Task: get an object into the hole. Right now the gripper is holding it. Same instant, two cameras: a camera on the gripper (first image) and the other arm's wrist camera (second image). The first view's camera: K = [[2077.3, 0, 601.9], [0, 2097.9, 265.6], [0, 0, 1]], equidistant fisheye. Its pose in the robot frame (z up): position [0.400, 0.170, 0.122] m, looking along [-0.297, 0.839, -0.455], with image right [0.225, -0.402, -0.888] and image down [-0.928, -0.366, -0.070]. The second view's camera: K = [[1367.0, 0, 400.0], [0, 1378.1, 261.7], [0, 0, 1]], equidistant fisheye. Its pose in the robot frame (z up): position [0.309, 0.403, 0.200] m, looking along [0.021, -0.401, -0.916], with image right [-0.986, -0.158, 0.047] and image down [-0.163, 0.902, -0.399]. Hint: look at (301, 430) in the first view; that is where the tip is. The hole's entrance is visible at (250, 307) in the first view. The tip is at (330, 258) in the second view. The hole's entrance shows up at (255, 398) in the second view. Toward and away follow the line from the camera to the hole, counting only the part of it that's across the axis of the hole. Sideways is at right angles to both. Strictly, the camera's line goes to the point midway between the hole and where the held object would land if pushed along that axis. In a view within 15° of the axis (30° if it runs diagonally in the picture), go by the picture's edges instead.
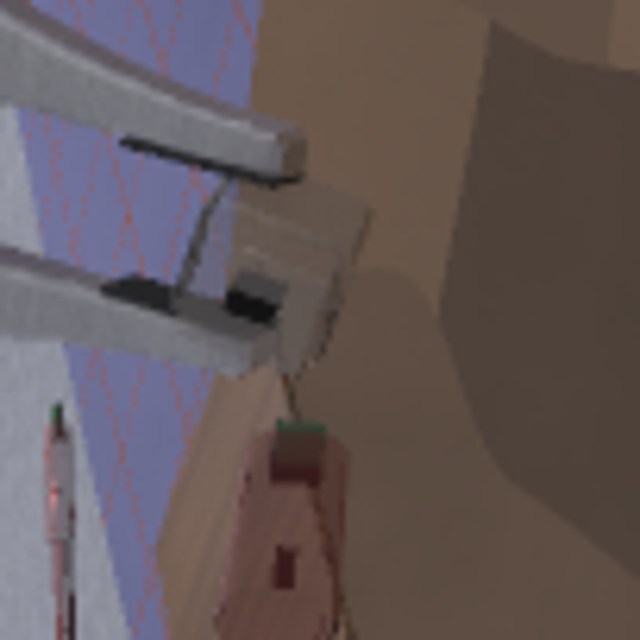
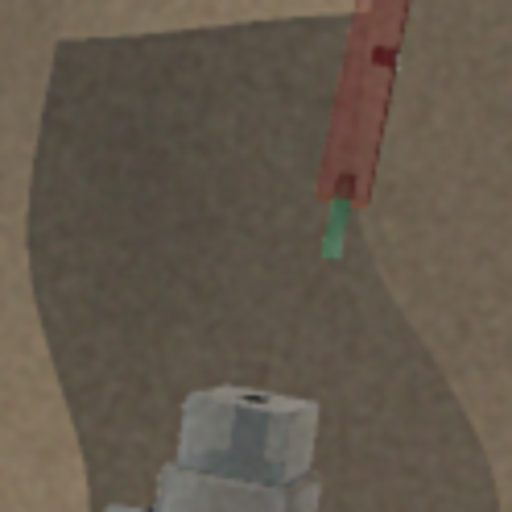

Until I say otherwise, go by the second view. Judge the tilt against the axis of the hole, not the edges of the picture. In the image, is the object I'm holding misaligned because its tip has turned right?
No
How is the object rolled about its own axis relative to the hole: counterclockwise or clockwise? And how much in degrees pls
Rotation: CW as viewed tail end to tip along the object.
Hard to tell from this view: probably between 7° counterclockwise and 39° counterclockwise. A closer look or another angle would help.
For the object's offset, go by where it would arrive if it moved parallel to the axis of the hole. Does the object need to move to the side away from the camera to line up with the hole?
No
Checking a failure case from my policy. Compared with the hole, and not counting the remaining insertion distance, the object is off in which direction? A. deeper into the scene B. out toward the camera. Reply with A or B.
A
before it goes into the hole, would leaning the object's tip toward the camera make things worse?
yes
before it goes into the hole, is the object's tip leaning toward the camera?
yes
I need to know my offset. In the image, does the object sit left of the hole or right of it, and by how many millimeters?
Right of it, 5.8 mm
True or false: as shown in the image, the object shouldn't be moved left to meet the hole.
False
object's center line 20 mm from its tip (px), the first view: (288, 528)
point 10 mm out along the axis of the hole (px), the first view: (234, 341)
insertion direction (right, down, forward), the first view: [0.00, -0.31, 0.95]
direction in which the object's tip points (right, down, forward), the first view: [-0.08, -0.35, 0.93]
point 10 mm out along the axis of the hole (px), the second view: (269, 307)
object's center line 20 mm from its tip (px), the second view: (364, 88)
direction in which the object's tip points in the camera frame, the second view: [-0.20, 0.98, -0.08]
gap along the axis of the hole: 16.1 mm
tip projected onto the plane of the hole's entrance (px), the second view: (307, 398)
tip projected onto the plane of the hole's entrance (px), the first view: (321, 370)
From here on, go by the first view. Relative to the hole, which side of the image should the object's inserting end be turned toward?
Right
